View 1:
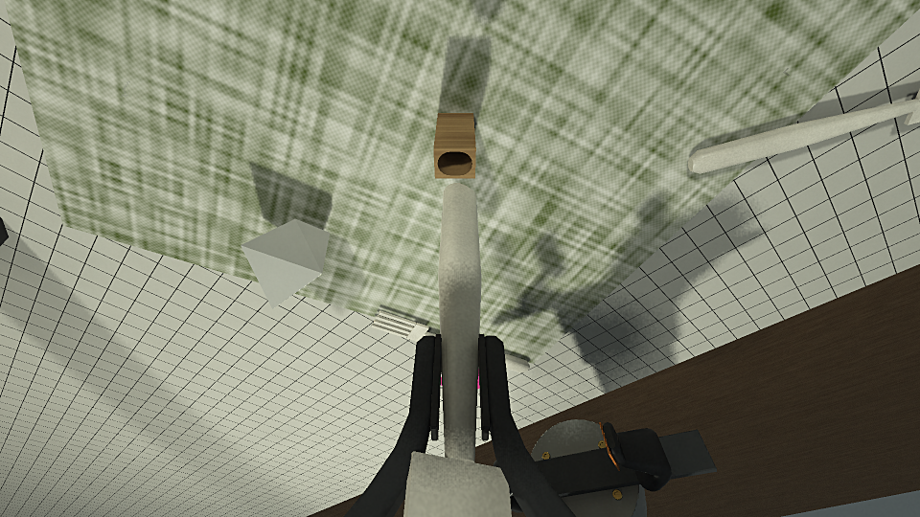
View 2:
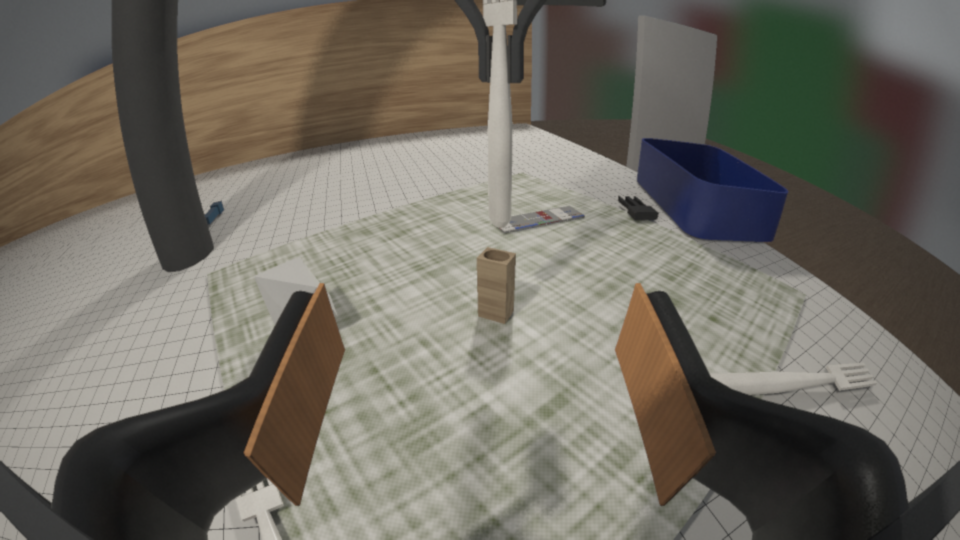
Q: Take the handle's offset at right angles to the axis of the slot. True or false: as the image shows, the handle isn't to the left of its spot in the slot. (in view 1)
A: True
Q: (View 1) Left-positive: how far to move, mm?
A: 2.0 mm
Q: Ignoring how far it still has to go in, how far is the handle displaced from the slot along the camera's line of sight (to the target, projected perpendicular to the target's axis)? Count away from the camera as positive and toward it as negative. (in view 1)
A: +1.0 mm
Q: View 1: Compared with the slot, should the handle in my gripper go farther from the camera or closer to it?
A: It should go closer to the camera.
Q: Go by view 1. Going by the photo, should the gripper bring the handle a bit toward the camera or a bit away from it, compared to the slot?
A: A bit toward the camera, 1.0 mm.
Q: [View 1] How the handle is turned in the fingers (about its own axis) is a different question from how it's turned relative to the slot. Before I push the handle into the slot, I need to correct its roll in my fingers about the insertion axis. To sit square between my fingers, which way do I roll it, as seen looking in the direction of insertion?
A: Counterclockwise
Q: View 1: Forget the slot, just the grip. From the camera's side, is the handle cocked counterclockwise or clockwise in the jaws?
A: clockwise
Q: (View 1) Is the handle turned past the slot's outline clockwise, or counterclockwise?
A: clockwise
